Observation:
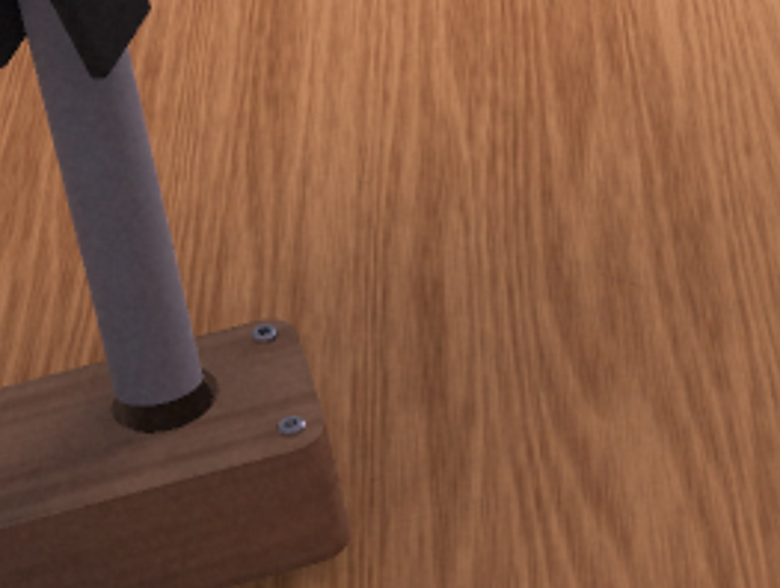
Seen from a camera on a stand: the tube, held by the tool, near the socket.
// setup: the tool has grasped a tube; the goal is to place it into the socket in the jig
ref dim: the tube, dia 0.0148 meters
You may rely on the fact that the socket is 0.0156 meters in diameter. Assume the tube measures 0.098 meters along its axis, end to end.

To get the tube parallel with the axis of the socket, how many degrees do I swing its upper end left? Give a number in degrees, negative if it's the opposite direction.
3
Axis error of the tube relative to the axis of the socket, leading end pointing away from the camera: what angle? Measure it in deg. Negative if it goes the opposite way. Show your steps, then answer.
If it were straight, the tube would be seen about 55° from end-on
It's seen about 65° from end-on
Its upper end leans 65 - 55 = 10° away from the camera, so its leading end points toward the camera
=> -10
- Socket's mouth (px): [165, 398]
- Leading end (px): [158, 384]
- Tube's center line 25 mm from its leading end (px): [126, 246]
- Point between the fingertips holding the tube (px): [72, 39]
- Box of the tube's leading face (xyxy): [115, 364, 202, 405]
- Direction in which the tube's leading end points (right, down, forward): [0.15, 0.88, 0.46]
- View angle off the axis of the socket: 55 degrees
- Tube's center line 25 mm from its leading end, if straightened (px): [122, 260]
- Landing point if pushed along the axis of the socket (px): [162, 398]
